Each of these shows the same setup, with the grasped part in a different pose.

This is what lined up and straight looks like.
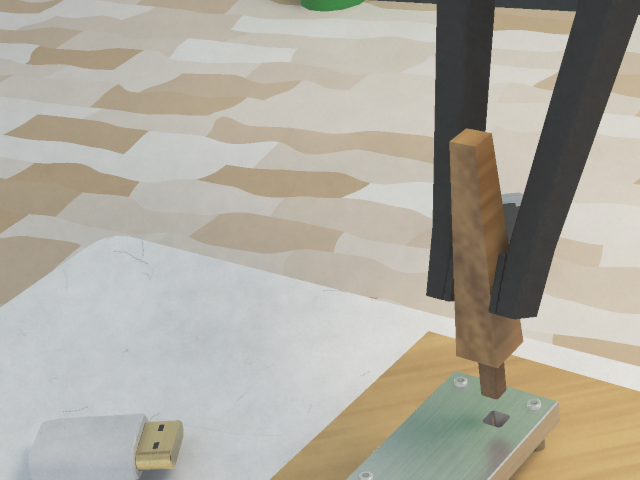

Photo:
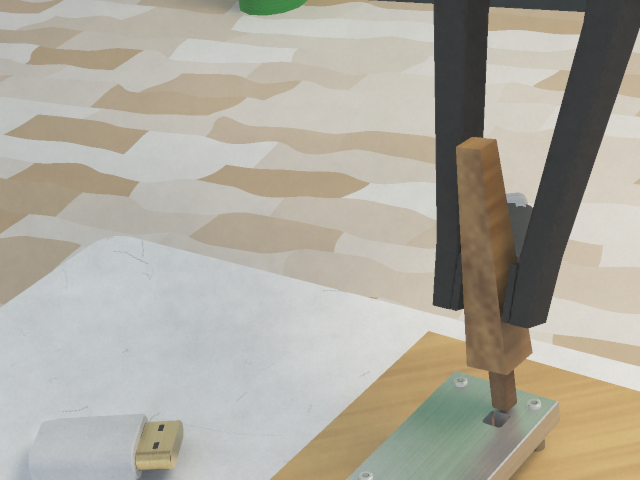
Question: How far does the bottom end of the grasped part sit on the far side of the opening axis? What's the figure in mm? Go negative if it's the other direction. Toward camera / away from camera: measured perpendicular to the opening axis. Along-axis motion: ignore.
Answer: +4.7
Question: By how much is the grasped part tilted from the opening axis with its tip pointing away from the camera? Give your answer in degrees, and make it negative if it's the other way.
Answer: -7
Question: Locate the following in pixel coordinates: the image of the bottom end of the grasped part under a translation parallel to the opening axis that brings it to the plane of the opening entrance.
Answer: (505, 408)
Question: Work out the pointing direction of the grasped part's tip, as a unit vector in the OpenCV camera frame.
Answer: [0.15, 0.91, 0.38]

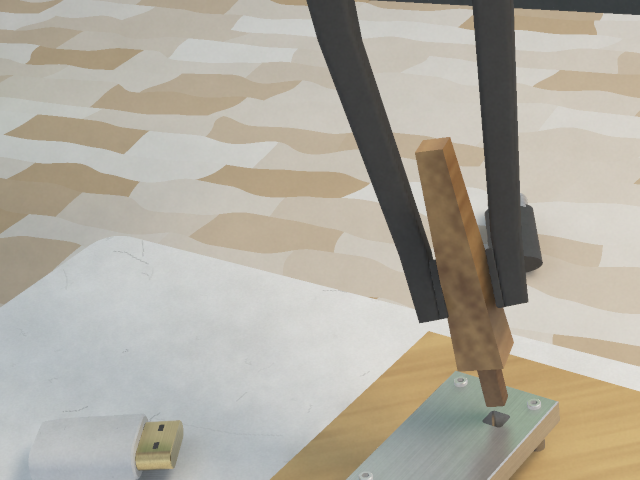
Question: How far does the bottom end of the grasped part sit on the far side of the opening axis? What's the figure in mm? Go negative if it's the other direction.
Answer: +1.2
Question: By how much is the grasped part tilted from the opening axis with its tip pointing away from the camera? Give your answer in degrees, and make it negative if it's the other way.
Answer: -5
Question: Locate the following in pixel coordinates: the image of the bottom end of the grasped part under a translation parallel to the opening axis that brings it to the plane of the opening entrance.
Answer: (498, 416)
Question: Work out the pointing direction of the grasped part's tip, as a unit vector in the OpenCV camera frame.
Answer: [0.26, 0.88, 0.39]

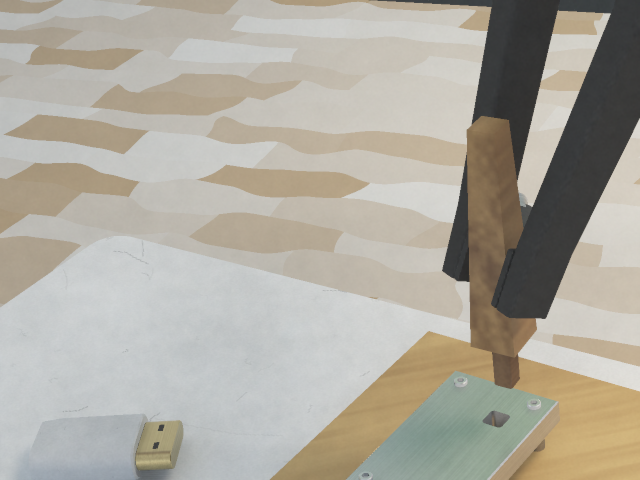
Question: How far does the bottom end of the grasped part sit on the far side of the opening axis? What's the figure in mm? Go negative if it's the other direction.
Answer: -2.1
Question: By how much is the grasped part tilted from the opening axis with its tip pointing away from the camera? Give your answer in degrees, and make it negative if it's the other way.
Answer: +1
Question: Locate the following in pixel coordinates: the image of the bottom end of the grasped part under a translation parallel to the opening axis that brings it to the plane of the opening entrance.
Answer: (510, 422)
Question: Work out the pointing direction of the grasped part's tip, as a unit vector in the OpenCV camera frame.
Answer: [0.13, 0.85, 0.51]

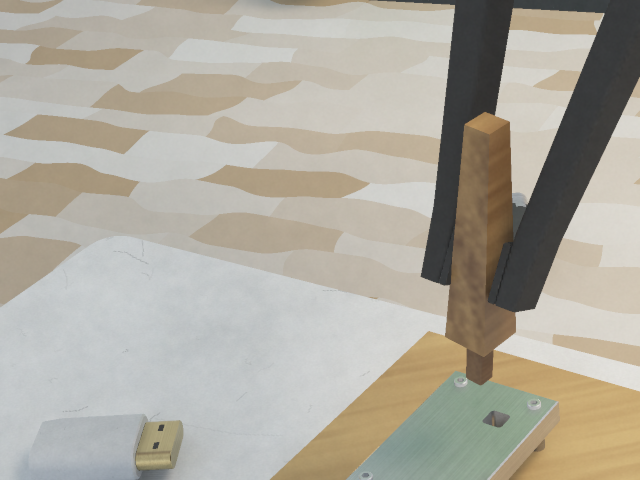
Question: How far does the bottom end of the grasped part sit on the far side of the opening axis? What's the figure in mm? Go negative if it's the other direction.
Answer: -6.1
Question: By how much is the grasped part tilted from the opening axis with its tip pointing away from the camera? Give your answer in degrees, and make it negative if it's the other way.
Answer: +4
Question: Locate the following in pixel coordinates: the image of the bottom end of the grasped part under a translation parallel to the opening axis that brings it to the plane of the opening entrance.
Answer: (484, 432)
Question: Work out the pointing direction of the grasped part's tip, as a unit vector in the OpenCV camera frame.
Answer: [0.04, 0.83, 0.56]

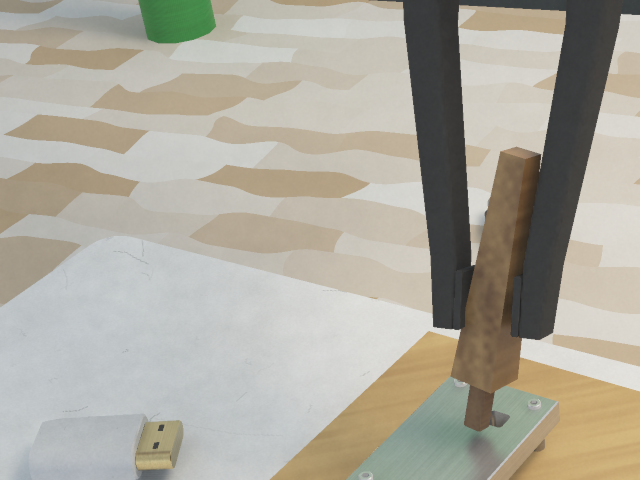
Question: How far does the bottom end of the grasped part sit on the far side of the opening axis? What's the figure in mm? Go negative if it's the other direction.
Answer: -6.9
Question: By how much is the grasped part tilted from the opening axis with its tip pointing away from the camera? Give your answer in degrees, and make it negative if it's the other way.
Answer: -11
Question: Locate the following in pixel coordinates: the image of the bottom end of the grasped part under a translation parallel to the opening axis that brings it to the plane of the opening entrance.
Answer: (477, 434)
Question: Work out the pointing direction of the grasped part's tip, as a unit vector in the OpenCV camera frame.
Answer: [-0.11, 0.94, 0.34]

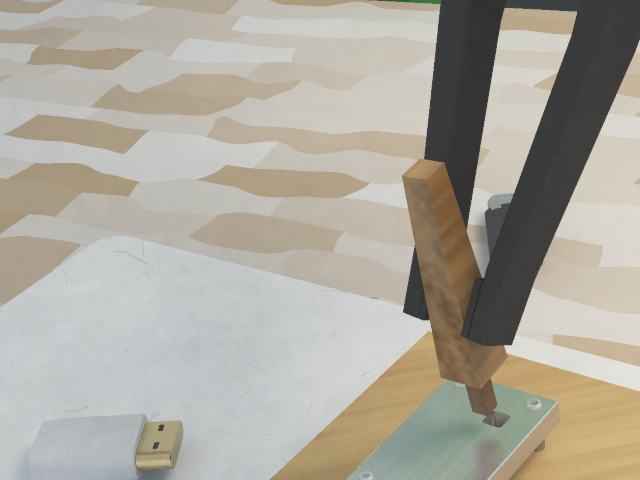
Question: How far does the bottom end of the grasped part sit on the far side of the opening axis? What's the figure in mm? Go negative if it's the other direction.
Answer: -3.7
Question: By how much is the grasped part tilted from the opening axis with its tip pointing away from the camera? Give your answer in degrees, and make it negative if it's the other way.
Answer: +4
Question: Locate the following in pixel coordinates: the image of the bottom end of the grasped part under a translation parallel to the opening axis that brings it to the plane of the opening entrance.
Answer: (486, 427)
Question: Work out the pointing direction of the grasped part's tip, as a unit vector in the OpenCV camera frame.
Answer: [0.26, 0.81, 0.52]
